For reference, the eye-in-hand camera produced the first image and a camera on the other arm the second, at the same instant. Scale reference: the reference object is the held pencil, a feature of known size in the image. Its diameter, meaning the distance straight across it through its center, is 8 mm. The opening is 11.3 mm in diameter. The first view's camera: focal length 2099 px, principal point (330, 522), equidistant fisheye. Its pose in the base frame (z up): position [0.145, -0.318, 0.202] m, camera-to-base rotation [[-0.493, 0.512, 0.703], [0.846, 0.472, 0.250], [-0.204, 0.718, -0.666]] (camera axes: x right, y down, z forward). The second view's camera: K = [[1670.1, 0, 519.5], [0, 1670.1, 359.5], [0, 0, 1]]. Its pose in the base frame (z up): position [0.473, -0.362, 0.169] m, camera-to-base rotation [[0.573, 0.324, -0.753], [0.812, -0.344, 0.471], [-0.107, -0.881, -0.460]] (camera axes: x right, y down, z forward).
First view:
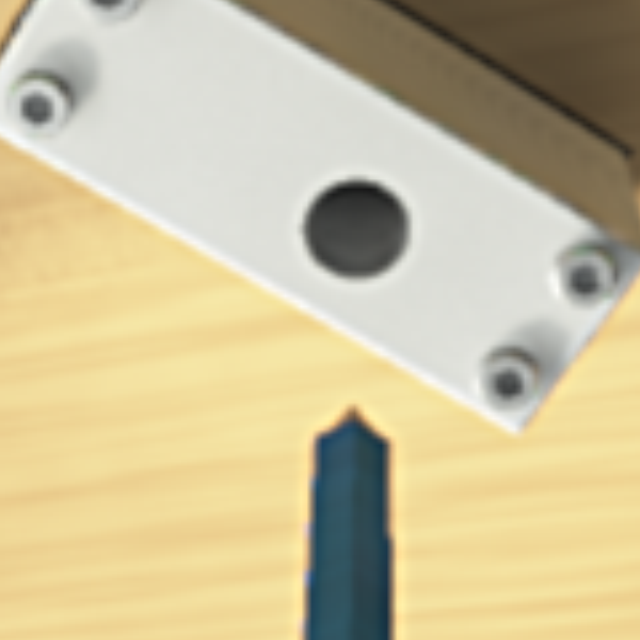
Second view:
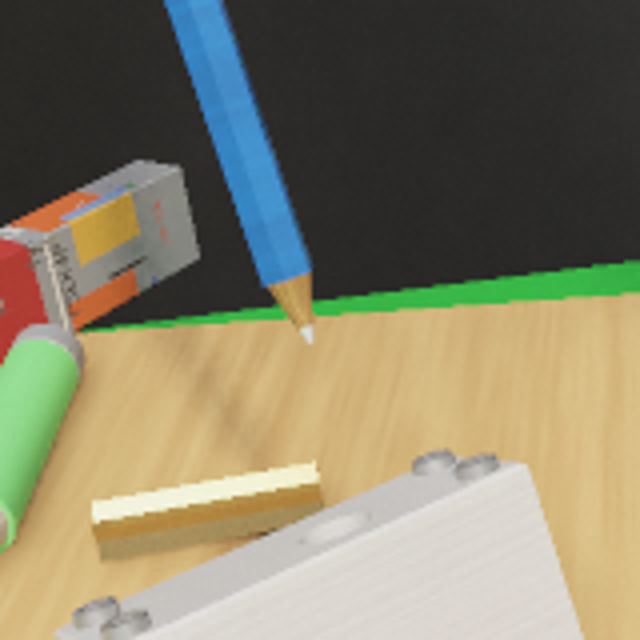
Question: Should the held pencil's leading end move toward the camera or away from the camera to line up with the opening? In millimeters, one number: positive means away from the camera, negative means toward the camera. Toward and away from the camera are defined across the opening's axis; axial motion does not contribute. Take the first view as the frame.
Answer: -6.8
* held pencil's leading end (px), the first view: (352, 408)
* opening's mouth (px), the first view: (356, 230)
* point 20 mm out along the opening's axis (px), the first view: (355, 307)
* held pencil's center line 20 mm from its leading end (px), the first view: (349, 513)
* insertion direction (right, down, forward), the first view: [0.02, -0.49, 0.87]
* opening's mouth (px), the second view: (335, 528)
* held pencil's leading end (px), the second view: (310, 342)
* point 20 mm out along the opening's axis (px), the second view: (291, 401)
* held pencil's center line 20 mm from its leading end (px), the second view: (265, 208)
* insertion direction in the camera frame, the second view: [0.30, 0.94, 0.17]
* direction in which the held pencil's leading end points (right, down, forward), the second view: [0.30, 0.94, 0.17]
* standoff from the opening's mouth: 27.8 mm
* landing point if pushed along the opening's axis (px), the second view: (372, 522)
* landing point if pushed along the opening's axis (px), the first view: (354, 290)
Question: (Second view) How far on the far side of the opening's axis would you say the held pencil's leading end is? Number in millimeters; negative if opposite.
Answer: -4.2
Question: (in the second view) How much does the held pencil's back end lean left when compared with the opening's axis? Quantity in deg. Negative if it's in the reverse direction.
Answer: 0
